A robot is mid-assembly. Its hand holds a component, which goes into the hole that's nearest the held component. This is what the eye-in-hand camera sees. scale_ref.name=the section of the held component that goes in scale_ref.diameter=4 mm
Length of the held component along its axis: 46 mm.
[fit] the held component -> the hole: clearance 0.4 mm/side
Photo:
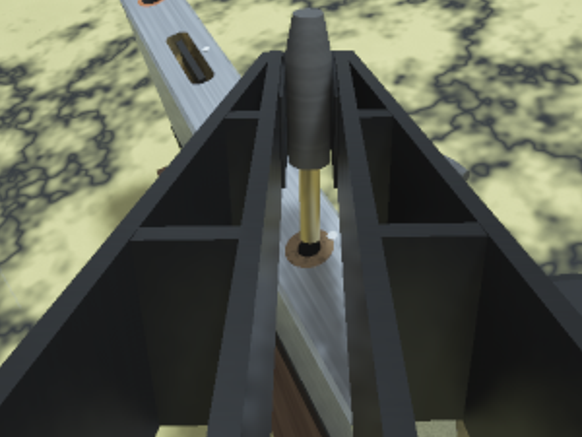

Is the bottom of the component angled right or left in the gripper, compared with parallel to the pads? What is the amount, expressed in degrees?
0°

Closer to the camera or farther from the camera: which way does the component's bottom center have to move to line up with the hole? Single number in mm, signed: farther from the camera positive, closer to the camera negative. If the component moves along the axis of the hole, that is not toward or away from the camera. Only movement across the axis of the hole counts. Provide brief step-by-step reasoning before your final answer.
Bottom at [310, 239], hole at [309, 247]
Gap along the axis ≈ 2.7 mm
Pushed straight in, it lands at [312, 248]
Its miss has a component of 1.5 px closer to the camera
Scale that way ≈ 3.86 px/mm
Offset = 1.5 / 3.86 = 0.4 mm
So: 0.4

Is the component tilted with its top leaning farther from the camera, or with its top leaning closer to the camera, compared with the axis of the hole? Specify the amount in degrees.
Farther, 11°

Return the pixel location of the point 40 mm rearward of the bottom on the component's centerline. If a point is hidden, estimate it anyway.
[308, 45]

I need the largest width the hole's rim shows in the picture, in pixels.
24 px

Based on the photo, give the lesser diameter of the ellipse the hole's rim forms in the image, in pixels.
18 px

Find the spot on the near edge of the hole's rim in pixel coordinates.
[311, 256]

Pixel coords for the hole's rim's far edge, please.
[306, 239]

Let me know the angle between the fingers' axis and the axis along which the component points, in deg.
90°

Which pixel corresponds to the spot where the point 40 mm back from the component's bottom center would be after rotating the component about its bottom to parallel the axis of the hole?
[264, 76]
